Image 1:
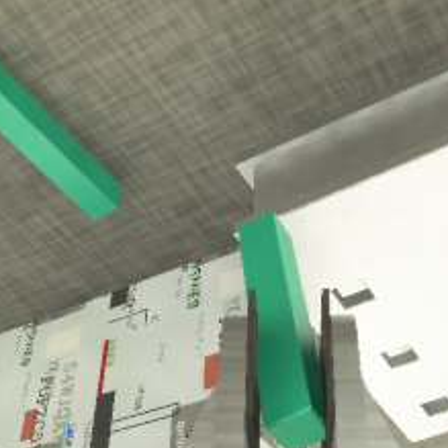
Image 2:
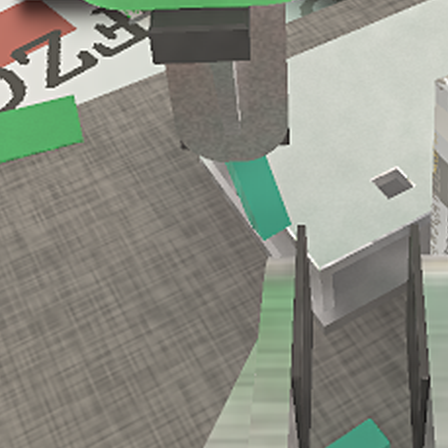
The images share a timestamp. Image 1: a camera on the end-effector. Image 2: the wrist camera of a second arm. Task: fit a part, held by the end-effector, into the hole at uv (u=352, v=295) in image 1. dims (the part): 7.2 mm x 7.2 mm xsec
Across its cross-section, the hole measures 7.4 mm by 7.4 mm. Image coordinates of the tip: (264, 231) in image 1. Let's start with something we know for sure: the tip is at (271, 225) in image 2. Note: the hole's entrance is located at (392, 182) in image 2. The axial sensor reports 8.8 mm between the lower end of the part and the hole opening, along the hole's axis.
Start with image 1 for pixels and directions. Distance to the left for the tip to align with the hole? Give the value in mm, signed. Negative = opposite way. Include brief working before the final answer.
Tip at (264, 231), hole at (352, 295)
Gap along the axis ≈ 8.8 mm
Pushed straight in, it lands at (263, 198)
Its miss has a component of 81.5 px to the left
Scale that way ≈ 4.94 px/mm
Offset = 81.5 / 4.94 = 16.5 mm
Answer: -16.5
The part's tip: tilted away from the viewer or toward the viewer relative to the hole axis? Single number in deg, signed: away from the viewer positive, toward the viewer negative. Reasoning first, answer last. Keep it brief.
If it were straight, the part would be seen about 45° from end-on
It's seen about 35° from end-on
Its rear end leans 45 - 35 = 10° toward the viewer, so its tip points away from the viewer
Answer: 10
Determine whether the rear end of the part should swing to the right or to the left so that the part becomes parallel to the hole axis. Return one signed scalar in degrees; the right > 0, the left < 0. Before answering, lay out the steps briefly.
Tip at (264, 231)
30 mm back along its center line: (283, 341)
If it were straight, that would be at (266, 366)
The difference has a component of 19.8 px to the right
At about 6.46 px/mm, that's 19.8 / 6.46 = 3.1 mm
Its rear end leans asin(3.1 / 30) = 6° that way, so its tip points to the left
Answer: -6
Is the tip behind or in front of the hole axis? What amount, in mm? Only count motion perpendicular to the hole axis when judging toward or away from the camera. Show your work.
Image 1: tip at (264, 231), hole at (352, 295)
Image 2: tip at (271, 225), hole at (392, 182)
Let g be the gap along the axis, d the offset away from image 1's camera, and s the offset to the right in image 1
s ≈ -16.5 mm
In image 1 it looks -13.3 mm out along the axis: 0.77 g + 0.64 d + 0.04 s = -13.3
In image 2 it looks -27.1 mm across the axis (right is positive): 0.99 d - 0.17 s = -27.1
Solving: g = 8.7 mm, d = -30.2 mm
Answer: in front, 30.2 mm
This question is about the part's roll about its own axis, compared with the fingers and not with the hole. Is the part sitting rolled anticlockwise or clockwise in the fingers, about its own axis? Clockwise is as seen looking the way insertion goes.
anticlockwise
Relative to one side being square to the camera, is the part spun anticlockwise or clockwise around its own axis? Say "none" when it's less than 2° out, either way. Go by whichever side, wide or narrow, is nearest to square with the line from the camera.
anticlockwise
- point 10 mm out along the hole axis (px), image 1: (357, 331)
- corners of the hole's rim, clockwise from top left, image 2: (371, 179), (396, 167), (414, 185), (388, 198)
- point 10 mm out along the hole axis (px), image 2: (392, 153)
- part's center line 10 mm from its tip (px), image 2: (258, 193)
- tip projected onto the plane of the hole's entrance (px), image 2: (274, 251)
